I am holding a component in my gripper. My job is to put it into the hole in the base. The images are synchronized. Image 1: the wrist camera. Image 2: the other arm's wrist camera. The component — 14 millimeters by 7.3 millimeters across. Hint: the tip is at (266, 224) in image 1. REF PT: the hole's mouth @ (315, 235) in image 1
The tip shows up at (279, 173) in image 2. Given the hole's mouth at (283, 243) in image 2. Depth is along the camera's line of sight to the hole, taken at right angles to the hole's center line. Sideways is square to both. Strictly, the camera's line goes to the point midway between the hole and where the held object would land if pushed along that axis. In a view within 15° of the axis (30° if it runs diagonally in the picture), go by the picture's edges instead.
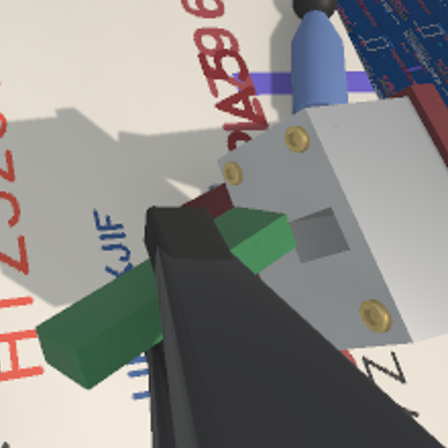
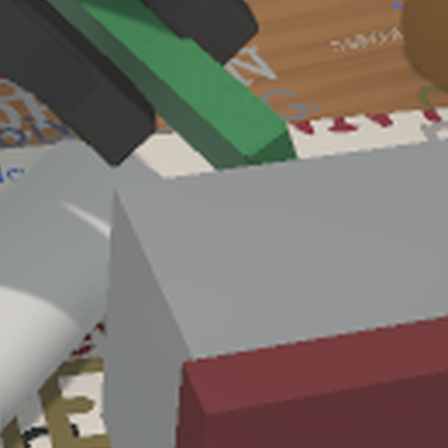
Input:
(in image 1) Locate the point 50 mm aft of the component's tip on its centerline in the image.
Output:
(91, 336)
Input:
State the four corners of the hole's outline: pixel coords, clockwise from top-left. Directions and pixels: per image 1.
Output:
(285, 223), (331, 206), (350, 249), (301, 263)
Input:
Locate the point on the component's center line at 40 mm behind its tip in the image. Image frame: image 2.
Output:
(119, 28)
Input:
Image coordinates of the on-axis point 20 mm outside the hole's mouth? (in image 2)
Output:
(230, 152)
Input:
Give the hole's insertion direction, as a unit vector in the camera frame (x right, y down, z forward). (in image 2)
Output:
[0.28, 0.47, -0.83]
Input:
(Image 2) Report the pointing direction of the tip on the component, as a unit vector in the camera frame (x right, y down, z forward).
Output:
[0.54, 0.45, -0.71]
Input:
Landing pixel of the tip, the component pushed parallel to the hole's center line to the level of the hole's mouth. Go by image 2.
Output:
(314, 232)
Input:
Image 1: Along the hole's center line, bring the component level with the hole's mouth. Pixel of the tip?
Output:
(310, 216)
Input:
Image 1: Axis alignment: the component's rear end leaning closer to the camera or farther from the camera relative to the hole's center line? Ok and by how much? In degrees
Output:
Closer, 3°
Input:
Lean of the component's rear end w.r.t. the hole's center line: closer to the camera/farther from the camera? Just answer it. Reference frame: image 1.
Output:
Closer
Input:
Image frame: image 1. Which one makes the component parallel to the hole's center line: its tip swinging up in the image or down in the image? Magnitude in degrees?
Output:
Down, 16°
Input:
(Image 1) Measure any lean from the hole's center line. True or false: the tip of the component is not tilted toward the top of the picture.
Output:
False
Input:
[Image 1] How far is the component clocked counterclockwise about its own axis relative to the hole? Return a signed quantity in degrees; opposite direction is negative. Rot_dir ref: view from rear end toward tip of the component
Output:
-23
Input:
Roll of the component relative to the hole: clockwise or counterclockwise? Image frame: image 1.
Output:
Clockwise
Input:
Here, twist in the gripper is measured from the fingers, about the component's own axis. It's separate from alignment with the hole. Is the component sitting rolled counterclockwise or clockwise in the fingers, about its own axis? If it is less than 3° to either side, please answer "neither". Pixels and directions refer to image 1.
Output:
Counterclockwise
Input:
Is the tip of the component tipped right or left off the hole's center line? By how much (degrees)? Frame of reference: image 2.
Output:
Right, 13°
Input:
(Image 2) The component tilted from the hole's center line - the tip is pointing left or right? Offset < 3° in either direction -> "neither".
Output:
Right
